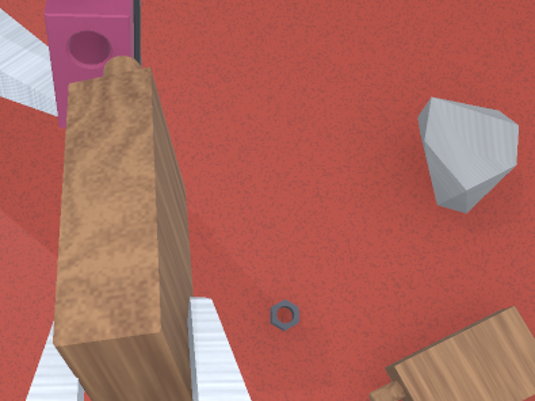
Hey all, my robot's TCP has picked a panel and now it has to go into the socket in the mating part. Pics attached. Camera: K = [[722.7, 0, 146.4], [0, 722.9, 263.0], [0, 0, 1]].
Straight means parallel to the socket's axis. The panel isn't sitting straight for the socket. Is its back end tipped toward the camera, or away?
Toward
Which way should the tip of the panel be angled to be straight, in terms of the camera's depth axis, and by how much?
Toward the camera, 2.1°
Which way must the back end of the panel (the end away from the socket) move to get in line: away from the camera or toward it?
Away from the camera
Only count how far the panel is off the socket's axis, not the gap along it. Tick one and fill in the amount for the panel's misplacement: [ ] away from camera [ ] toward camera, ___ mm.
Toward camera, 2 mm
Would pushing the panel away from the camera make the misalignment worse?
No
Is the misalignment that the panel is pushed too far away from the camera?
No
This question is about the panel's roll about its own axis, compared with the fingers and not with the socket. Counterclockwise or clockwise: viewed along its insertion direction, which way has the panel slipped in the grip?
It has slipped counterclockwise in the grip.
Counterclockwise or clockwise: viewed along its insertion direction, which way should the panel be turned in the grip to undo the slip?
It should be turned clockwise in the grip.
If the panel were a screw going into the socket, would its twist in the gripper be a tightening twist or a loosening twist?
It would be a loosening twist of 13.4 degrees.
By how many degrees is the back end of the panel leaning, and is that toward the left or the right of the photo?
3.2°, toward the right.
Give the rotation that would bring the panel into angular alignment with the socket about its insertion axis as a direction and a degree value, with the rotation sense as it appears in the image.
clockwise 13.4 deg
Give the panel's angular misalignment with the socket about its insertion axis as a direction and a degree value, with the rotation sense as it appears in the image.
anticlockwise 13.4 deg
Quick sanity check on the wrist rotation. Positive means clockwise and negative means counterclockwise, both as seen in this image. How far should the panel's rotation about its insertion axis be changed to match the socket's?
13.4°
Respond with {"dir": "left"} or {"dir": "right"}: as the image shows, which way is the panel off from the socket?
{"dir": "right"}
